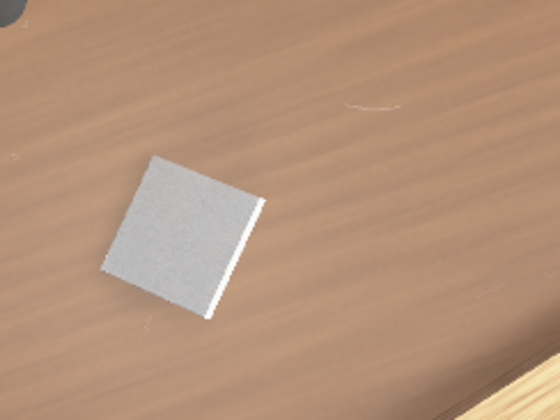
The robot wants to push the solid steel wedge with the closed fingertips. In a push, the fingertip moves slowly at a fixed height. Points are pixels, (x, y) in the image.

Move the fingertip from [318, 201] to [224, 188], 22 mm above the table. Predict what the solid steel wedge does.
It slides, and turns counterclockwise by about 35° (seen from above).
